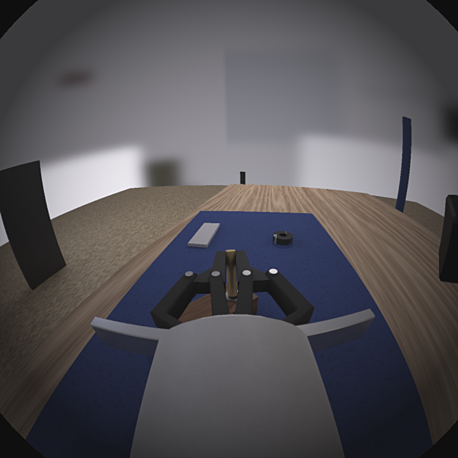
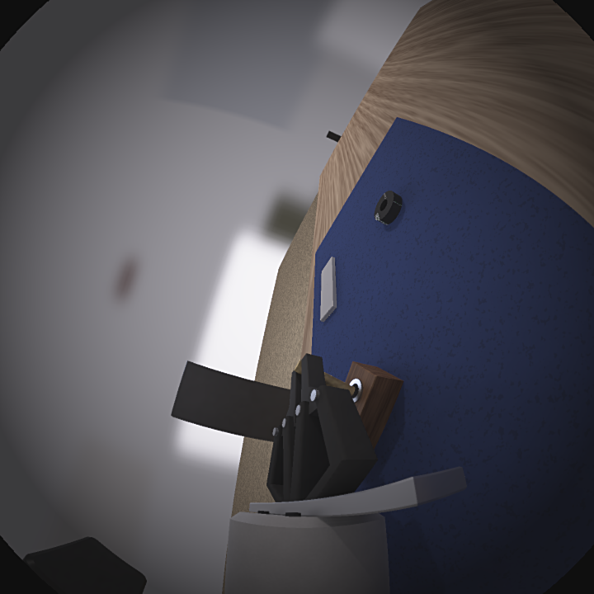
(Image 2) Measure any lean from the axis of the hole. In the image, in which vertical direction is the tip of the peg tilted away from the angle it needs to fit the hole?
Down
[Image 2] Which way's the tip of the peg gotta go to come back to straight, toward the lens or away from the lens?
Away
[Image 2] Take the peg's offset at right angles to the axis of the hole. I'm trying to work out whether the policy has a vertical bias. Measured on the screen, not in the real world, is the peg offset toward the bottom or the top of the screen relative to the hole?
Bottom
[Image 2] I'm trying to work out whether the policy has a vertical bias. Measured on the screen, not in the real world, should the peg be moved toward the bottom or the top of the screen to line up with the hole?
Top
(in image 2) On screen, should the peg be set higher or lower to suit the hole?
higher
